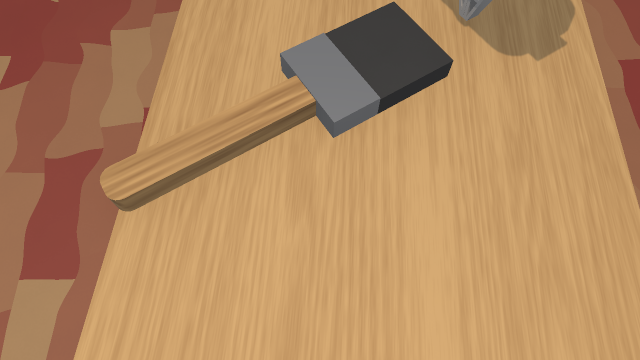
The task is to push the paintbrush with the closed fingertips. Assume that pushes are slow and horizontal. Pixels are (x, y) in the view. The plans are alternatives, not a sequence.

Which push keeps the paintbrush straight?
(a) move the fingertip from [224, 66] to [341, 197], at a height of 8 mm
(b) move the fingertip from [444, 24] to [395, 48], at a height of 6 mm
(b)

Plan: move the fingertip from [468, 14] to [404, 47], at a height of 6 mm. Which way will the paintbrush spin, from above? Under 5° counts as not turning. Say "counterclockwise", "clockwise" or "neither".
neither

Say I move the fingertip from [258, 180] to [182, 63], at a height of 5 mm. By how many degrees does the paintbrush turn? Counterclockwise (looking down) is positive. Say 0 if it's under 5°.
-40

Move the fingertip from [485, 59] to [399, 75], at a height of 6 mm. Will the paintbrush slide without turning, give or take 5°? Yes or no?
Yes

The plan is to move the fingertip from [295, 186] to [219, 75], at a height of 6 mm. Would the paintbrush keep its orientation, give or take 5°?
No.

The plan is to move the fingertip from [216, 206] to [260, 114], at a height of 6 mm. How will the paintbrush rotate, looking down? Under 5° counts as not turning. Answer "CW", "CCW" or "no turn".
CW

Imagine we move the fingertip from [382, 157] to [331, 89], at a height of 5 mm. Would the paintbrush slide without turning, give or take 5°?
No

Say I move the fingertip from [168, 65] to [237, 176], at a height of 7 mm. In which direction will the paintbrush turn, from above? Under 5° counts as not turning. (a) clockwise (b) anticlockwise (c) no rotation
b

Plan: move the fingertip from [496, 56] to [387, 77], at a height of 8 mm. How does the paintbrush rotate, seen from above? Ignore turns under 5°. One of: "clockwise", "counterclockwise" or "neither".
neither

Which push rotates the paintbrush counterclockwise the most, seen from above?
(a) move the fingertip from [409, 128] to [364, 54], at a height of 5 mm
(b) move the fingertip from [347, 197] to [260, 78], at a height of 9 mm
(a)
